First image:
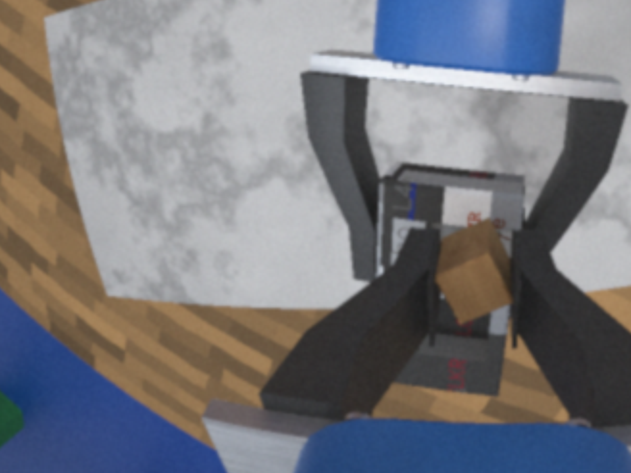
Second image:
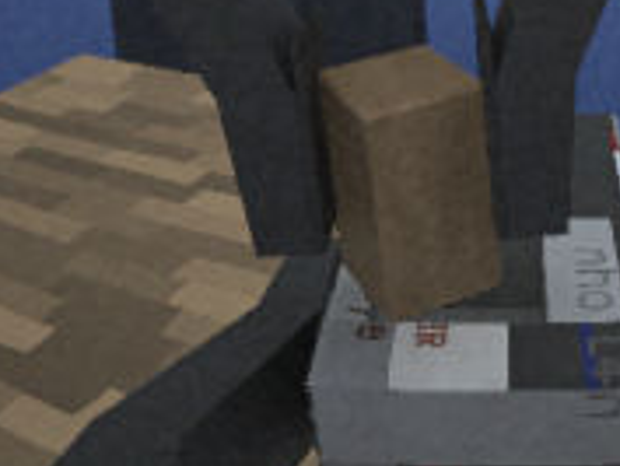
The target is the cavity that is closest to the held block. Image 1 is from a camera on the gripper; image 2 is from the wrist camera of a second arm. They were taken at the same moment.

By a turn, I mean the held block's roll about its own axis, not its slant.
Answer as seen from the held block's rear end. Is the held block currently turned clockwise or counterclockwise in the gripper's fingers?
Counterclockwise
